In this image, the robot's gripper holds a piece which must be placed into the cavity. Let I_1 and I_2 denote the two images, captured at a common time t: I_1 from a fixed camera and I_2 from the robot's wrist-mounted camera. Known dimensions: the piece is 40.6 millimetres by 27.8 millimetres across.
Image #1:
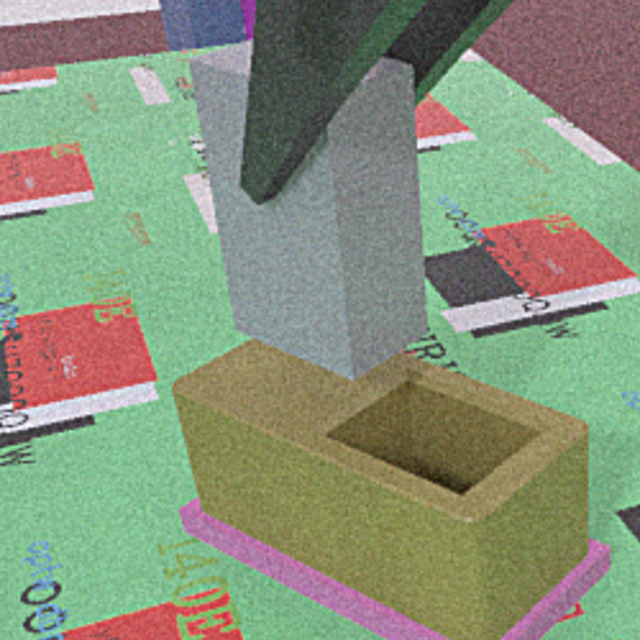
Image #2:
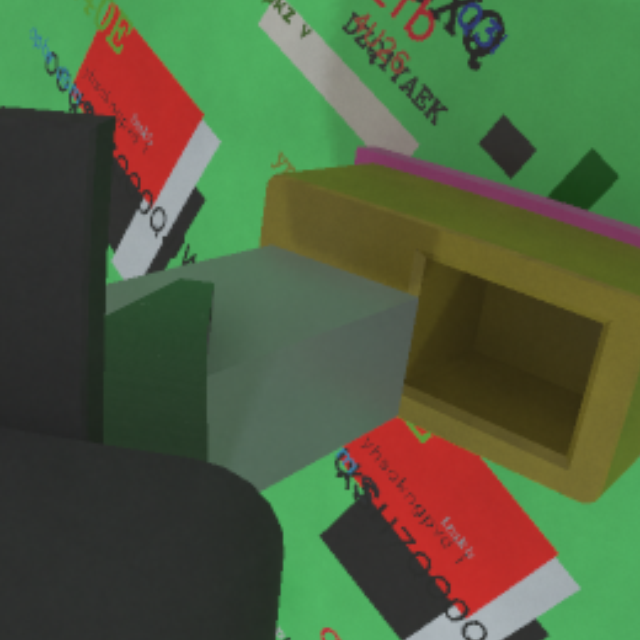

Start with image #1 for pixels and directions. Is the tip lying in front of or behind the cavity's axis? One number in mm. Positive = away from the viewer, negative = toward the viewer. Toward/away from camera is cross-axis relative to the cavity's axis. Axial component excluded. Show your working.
Image #1: tip at (331, 333), cavity at (432, 427)
Image #2: tip at (333, 327), cavity at (491, 357)
Let g be the gap along the axis, d the offset away from image #1's camera, and s the offset to the right in image #1
s ≈ -22.3 mm
In image #1 it looks 26.2 mm out along the axis: 0.83 g + 0.55 d + 0.03 s = 26.2
In image #2 it looks -21.9 mm across the axis (down is positive): -1.0 d - 0.02 s = -21.9
Solving: g = 17.6 mm, d = 22.3 mm
So: 22.3

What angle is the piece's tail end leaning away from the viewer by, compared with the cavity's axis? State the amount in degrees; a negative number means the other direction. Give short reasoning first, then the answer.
Tip at (331, 333)
30 mm back along its center line: (319, 224)
If it were straight, that would be at (316, 224)
The difference has a component of 0.9 px toward the viewer
At about 1.68 px/mm, that's 0.9 / 1.68 = 0.5 mm
Its tail end leans asin(0.5 / 30) = 1° that way, so its tip points away from the viewer
So: -1

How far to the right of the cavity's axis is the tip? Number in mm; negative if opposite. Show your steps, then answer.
Tip at (331, 333), cavity at (432, 427)
Gap along the axis ≈ 17.2 mm
Pushed straight in, it lands at (340, 390)
Its miss has a component of 87.1 px to the left
Scale that way ≈ 3.91 px/mm
Offset = 87.1 / 3.91 = 22.3 mm
So: -22.3

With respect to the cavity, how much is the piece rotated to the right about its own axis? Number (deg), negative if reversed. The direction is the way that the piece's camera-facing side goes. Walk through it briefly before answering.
Across its tip, its midline runs from (292, 355) to (368, 312)
Matched to the cavity, that would run from (292, 355) to (369, 312)
So it's rolled about 1° to the right
So: 1
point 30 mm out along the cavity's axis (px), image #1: (422, 322)
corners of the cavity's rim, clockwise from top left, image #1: (322, 428), (407, 373), (542, 425), (461, 489)
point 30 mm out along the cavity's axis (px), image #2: (418, 394)
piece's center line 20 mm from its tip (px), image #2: (276, 349)
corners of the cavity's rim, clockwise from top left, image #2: (421, 258), (600, 325), (562, 459), (398, 385)
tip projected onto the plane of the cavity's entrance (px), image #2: (378, 312)

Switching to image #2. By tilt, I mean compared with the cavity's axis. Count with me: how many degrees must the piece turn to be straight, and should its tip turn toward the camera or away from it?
2 degrees, toward the camera.

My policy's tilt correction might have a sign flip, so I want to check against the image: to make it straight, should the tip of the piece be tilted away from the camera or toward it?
The tip should be tilted toward the camera.

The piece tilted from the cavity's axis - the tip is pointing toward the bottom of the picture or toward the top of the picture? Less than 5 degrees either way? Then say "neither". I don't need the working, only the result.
neither
